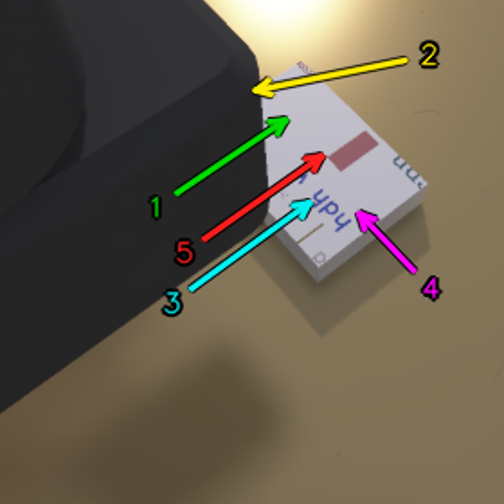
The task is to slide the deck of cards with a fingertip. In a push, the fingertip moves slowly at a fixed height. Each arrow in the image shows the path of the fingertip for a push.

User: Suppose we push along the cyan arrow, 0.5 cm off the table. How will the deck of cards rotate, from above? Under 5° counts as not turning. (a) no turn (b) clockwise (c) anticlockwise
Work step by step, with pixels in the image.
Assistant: The push goes from (191, 288) to (309, 203).
In the image, it goes mostly right.
The center of mass is at (309, 165).
The push's line passes below the center of mass.
Pushing right, below the center of mass, turns it counterclockwise.
Answer: c
